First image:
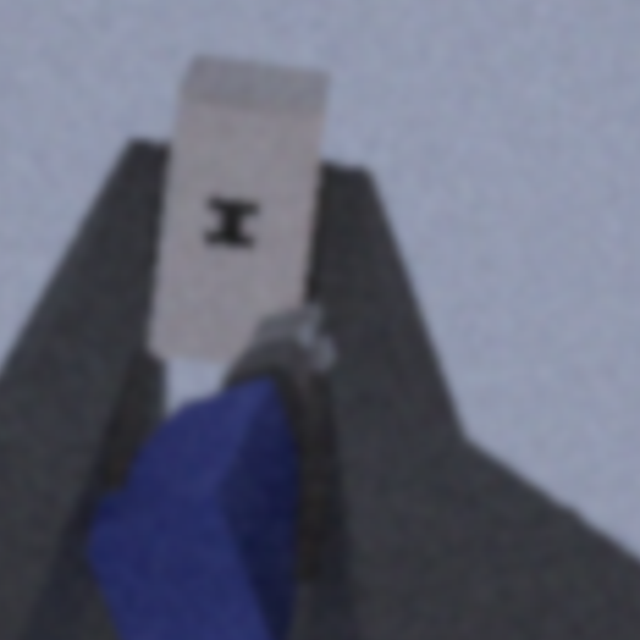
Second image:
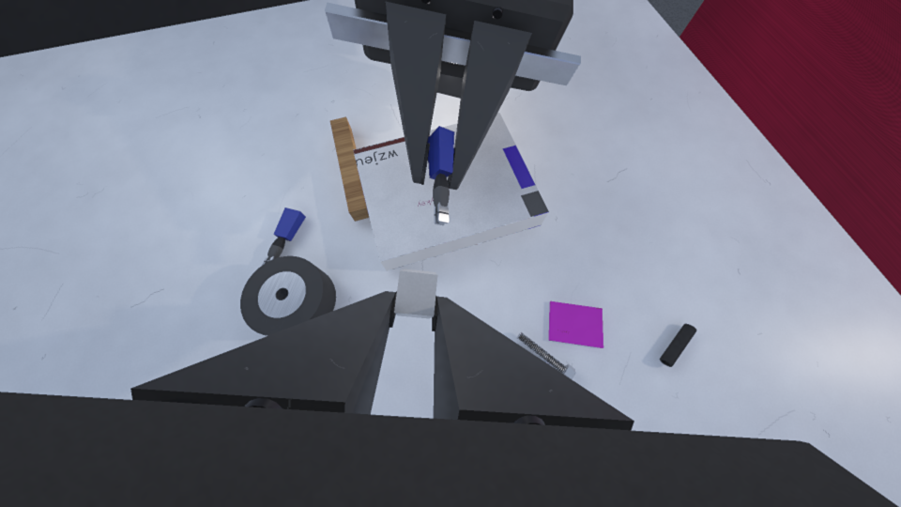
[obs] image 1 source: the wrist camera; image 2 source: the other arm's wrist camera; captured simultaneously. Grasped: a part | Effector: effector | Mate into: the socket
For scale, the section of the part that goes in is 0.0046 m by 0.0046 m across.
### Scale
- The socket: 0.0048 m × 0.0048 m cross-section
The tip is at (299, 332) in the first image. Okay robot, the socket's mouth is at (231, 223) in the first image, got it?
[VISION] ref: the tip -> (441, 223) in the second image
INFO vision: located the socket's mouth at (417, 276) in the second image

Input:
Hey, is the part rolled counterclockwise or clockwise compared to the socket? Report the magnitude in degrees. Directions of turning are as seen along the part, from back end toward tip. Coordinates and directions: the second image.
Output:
Unclear from this view: somewhere between 19° counterclockwise and 48° counterclockwise. I'd look again from closer, or from another side.
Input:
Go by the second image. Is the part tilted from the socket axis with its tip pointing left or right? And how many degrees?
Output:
6° right
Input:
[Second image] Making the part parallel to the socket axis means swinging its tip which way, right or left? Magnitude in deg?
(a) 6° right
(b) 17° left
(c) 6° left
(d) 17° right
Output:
c
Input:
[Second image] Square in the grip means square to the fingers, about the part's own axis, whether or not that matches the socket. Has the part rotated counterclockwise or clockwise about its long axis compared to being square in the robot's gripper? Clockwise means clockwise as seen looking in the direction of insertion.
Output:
Counterclockwise
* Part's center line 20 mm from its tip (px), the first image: (255, 433)
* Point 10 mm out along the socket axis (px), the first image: (221, 257)
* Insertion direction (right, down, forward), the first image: [-0.05, -0.26, 0.96]
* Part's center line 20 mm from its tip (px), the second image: (440, 181)
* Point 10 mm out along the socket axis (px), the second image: (420, 253)
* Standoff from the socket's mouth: 24 mm
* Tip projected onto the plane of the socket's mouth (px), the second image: (435, 278)
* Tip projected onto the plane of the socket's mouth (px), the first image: (311, 238)
